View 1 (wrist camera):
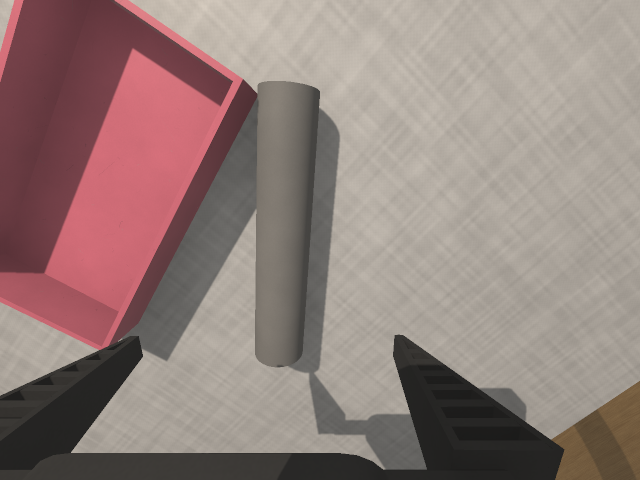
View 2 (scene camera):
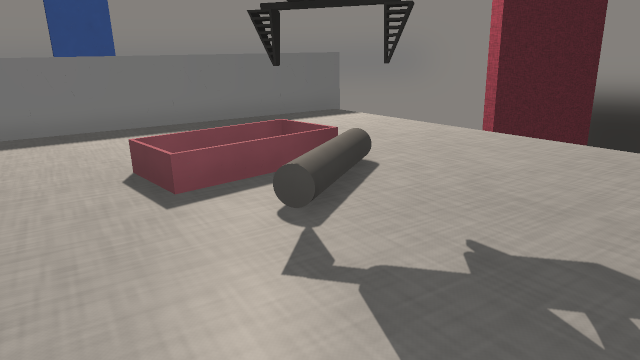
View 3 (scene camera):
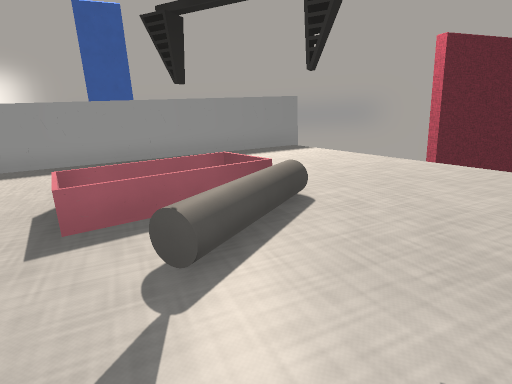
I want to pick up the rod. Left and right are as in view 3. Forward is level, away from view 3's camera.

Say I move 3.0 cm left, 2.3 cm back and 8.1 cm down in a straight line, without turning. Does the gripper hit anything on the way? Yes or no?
No
